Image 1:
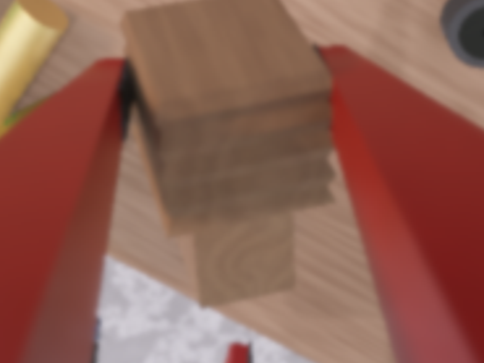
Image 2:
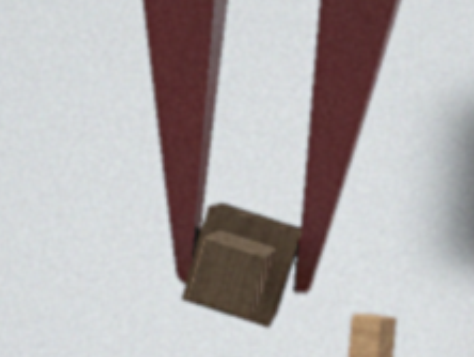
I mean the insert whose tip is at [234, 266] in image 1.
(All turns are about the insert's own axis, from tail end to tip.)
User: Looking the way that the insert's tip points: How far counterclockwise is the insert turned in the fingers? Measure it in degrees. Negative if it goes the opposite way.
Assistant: +13
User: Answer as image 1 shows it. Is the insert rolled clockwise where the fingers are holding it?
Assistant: No
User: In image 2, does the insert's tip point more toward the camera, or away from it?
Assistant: Toward
